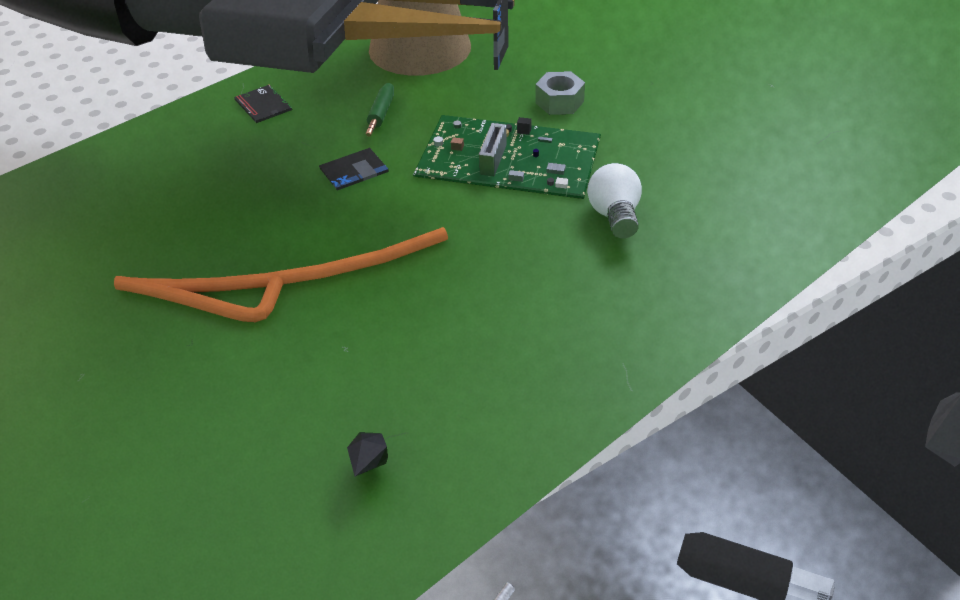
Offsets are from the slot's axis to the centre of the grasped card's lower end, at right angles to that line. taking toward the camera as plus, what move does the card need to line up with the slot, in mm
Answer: -5.3 mm
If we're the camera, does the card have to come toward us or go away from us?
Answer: away from us
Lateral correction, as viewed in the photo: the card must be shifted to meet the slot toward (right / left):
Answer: Left
